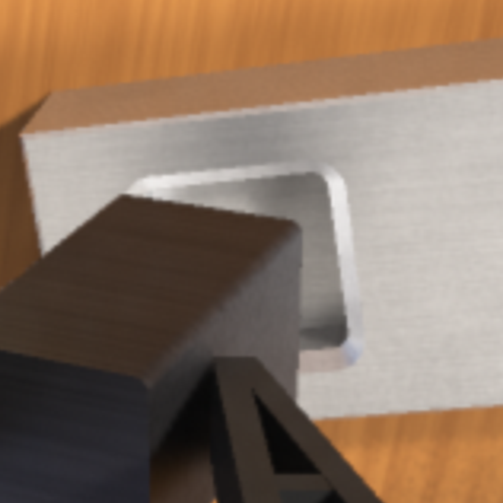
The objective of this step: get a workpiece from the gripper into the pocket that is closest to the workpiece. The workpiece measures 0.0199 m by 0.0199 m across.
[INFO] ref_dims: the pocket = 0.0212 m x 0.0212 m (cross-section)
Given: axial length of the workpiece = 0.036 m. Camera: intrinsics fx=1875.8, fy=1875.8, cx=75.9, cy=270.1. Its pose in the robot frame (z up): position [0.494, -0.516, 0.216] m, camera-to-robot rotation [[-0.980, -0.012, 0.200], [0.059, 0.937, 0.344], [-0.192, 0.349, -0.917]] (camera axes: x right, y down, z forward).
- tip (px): (205, 299)
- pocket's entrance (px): (243, 275)
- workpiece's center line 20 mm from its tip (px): (121, 383)
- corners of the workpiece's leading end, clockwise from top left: (113, 191), (303, 221), (297, 407), (115, 371)
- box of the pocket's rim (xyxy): [136, 175, 349, 369]
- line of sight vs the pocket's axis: 21.6 degrees
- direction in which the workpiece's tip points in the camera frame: [0.44, -0.37, 0.82]
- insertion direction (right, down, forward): [0.19, -0.35, 0.92]
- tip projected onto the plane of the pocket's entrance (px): (233, 219)
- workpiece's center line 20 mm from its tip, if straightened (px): (176, 380)
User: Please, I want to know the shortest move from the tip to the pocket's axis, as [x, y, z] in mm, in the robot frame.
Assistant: [-0.9, 6.6, 0.0]
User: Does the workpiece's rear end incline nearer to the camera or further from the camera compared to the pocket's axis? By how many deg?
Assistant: 6.9 degrees further
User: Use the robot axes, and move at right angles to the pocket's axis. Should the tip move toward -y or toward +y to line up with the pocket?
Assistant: +y
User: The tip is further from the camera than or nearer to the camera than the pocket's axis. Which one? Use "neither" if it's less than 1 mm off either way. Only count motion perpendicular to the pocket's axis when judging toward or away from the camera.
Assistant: nearer
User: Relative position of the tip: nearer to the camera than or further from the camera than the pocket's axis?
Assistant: nearer
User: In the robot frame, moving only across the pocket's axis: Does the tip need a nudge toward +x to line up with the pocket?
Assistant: no
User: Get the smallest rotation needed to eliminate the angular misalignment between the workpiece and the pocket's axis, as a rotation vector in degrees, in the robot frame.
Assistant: [2, -15, 0]
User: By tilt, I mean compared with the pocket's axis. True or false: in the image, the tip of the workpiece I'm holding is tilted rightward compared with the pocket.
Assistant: True
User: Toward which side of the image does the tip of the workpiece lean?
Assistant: Right
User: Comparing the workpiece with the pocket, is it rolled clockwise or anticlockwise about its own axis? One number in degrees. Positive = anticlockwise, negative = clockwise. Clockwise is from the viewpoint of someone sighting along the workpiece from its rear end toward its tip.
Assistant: -9.7
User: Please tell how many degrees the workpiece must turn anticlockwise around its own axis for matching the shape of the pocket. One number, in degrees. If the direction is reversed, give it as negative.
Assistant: +9.7
